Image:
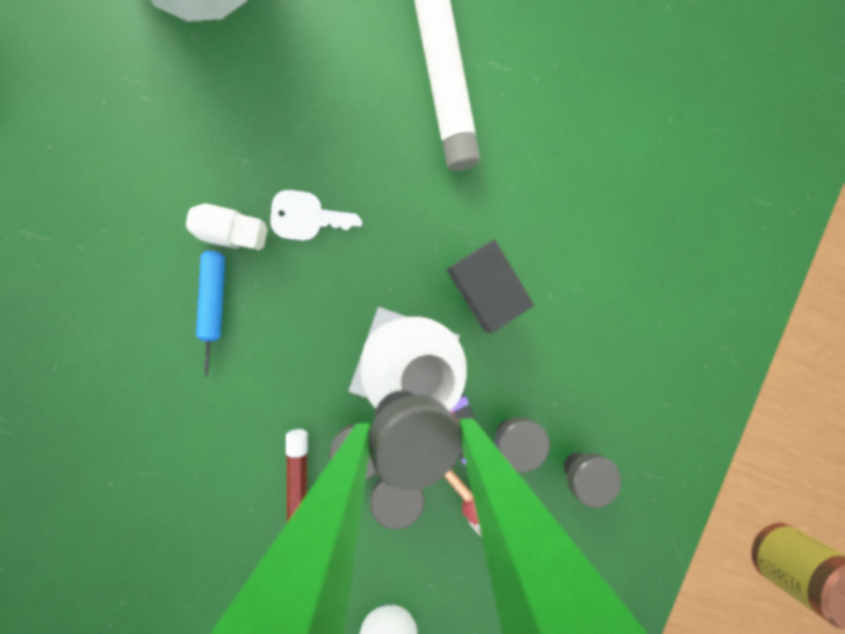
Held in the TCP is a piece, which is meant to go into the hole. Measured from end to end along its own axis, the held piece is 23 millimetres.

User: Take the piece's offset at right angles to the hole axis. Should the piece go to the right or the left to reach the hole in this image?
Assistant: The right

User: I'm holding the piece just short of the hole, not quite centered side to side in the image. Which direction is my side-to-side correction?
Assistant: Rightward.

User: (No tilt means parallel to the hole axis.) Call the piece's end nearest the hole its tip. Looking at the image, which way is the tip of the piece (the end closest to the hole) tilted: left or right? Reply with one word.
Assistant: left

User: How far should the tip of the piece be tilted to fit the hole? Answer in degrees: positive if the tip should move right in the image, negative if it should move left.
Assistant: +11°

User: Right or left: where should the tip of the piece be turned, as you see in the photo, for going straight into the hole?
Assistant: right

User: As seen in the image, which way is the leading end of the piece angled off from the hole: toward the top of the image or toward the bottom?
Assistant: top

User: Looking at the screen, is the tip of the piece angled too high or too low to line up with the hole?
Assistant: Too high

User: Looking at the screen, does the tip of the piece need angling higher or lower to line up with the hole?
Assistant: Lower

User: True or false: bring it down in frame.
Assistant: False

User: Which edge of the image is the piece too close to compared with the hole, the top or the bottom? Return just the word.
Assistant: bottom
